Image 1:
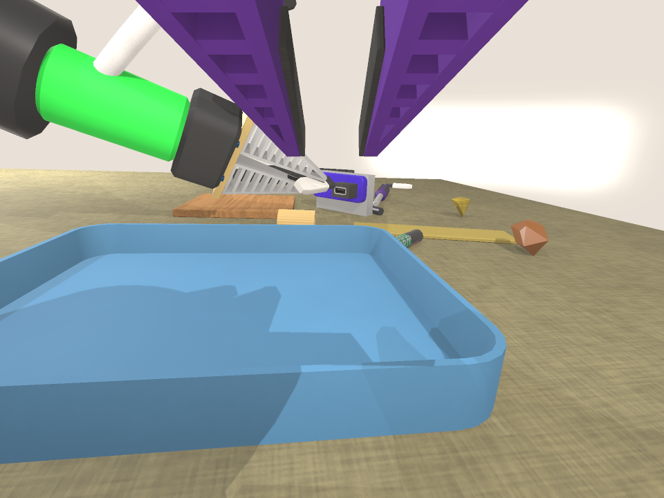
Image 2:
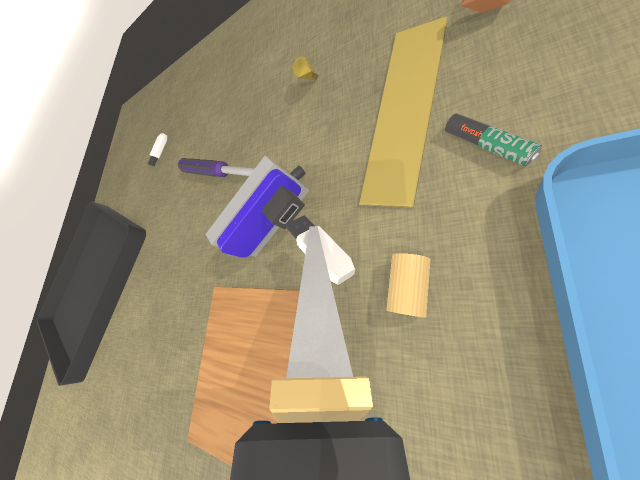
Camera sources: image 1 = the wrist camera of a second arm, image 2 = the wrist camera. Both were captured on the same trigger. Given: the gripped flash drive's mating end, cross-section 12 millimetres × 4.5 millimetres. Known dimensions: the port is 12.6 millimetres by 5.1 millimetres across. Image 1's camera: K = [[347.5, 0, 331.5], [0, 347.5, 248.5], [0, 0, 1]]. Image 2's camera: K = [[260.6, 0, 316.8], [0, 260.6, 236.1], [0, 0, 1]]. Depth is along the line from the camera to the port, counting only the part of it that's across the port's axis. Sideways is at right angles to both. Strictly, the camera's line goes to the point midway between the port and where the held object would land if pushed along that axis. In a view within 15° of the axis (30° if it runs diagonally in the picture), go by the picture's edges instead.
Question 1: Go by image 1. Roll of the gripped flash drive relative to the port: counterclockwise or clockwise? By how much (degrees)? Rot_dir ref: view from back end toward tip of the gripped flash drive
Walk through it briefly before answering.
Across its tip, its midline runs from (327, 177) to (335, 186)
Matched to the port, that would run from (326, 181) to (336, 182)
So it's rolled about 40° clockwise
Answer: Clockwise, 40 degrees
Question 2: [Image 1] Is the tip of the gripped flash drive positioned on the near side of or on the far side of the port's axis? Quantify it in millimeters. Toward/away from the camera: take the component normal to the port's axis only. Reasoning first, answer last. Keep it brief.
Image 1: tip at (331, 182), port at (340, 190)
Image 2: tip at (295, 221), port at (288, 213)
Let g be the gap along the axis, d the offset away from image 1's camera, and s the offset downward in image 1
s ≈ -8.8 mm
In image 1 it looks 6.8 mm out along the axis: 0.61 g + 0.79 d + 0.02 s = 6.8
In image 2 it looks -0.1 mm across the axis (right is positive): -0.91 d + 0.41 s = -0.1
Solving: g = 16.4 mm, d = -3.9 mm
Answer: Near side, 3.9 mm
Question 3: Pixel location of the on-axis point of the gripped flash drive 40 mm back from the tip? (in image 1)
(302, 186)
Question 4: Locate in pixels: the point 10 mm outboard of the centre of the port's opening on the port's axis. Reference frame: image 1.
(333, 191)
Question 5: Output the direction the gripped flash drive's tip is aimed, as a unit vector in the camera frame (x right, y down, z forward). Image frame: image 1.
[0.62, -0.23, 0.75]
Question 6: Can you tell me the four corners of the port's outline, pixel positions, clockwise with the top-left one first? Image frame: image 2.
(292, 204), (297, 207), (285, 222), (280, 220)
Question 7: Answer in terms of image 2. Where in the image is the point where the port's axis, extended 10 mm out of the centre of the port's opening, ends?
(297, 223)
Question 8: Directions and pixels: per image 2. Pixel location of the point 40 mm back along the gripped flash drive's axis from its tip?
(340, 270)
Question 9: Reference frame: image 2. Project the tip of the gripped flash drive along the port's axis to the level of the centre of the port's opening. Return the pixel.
(281, 206)
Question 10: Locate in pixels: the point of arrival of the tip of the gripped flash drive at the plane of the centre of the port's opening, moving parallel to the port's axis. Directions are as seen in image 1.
(342, 181)
